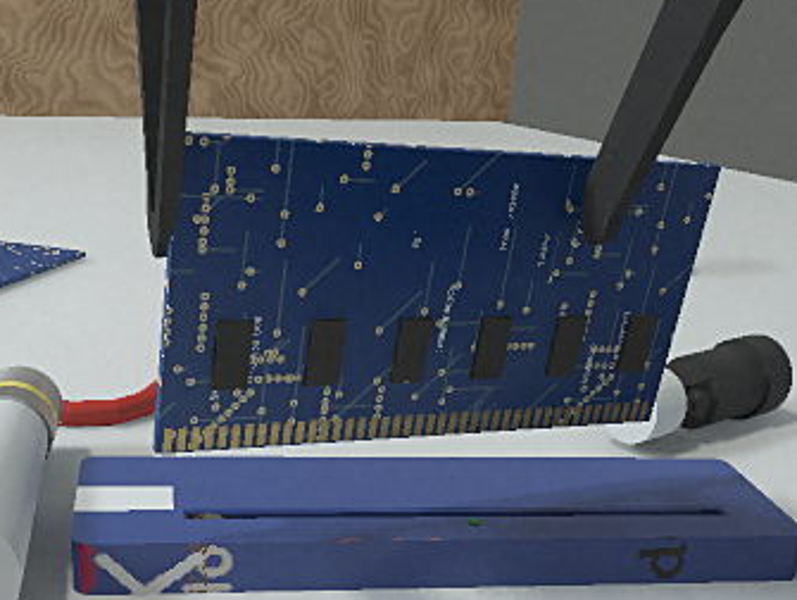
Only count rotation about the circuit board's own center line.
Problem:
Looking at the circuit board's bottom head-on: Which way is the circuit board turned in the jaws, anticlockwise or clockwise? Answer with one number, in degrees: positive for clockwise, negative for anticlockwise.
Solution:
9
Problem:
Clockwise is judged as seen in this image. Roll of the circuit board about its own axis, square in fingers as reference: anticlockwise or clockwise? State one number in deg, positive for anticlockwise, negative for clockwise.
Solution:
9
